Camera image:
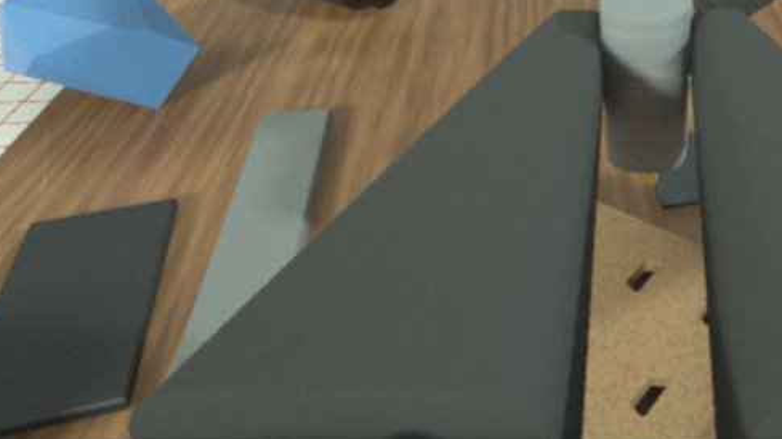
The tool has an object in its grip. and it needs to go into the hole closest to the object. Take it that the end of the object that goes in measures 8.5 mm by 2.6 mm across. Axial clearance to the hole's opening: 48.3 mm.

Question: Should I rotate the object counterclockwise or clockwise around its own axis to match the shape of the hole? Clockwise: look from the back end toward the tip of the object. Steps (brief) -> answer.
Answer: Across its tip, its midline runs from (641, 167) to (658, 168)
Matched to the hole, that would run from (642, 164) to (656, 170)
So it's rolled about 26° counterclockwise
Answer: Clockwise

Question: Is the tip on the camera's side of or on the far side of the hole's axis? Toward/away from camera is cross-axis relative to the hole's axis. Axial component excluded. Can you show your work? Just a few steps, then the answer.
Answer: Tip at (649, 167), hole at (649, 392)
Gap along the axis ≈ 48.3 mm
Pushed straight in, it lands at (646, 379)
Its miss has a component of 13.9 px away from the camera
Scale that way ≈ 4.6 px/mm
Offset = 13.9 / 4.6 = 3.0 mm
Answer: Far side

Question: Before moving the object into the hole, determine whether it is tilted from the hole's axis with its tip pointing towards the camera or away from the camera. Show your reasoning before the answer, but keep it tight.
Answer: If it were straight, the object would be seen about 53° from end-on
It's seen about 50° from end-on
Its back end leans 53 - 50 = 3° towards the camera, so its tip points away from the camera
Answer: Away
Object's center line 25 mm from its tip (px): (648, 25)
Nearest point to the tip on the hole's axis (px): (652, 180)
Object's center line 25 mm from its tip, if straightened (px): (651, 21)
